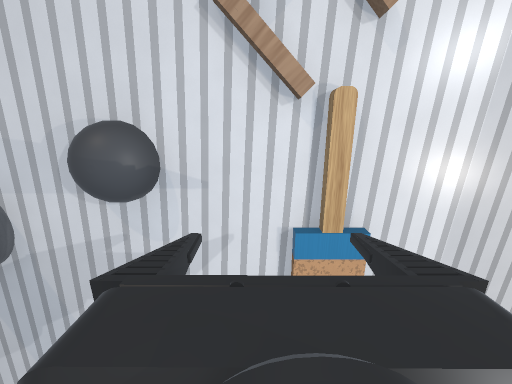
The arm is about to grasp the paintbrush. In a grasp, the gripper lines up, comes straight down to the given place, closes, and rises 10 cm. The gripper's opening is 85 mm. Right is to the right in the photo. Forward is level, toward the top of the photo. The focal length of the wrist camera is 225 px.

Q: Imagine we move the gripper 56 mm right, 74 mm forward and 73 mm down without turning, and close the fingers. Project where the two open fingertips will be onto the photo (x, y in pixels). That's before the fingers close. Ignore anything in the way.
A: (287, 111) and (394, 111)

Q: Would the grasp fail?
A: No
